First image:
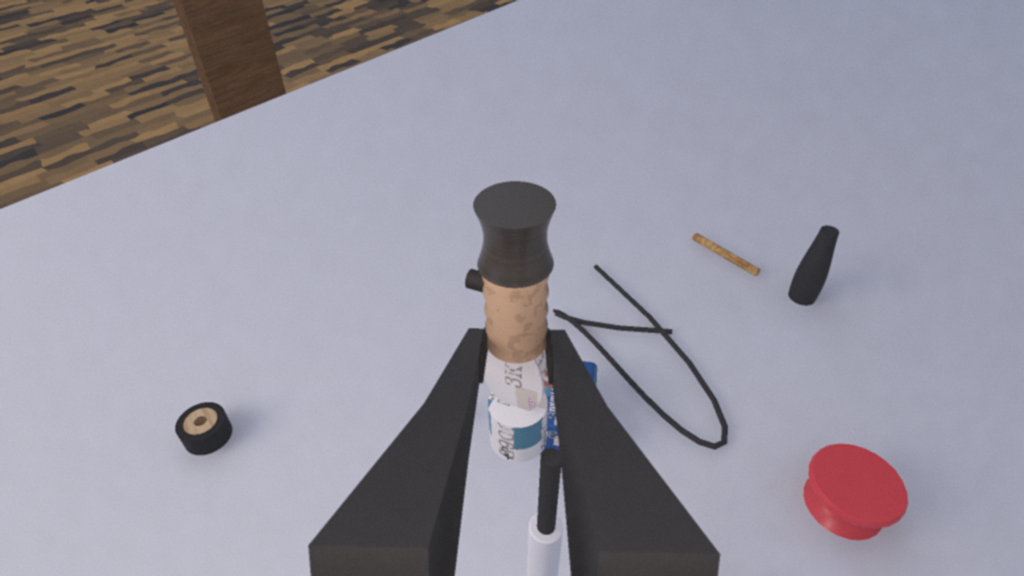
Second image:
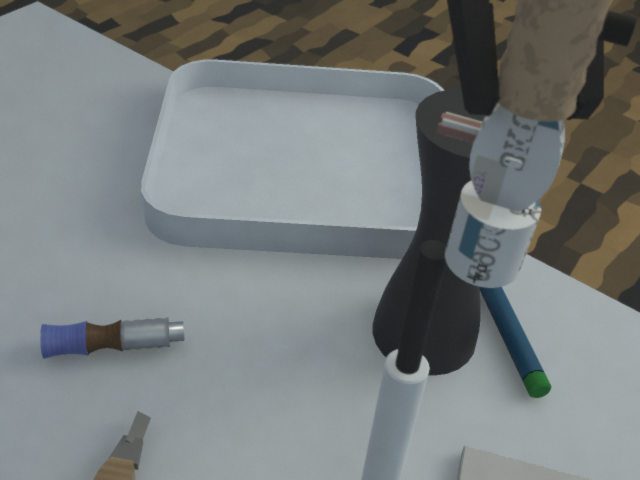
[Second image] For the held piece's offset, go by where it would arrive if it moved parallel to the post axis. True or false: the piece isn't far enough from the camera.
True

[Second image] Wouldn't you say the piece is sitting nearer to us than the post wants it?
Yes

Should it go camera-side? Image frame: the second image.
No.

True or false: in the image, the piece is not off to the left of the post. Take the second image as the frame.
True
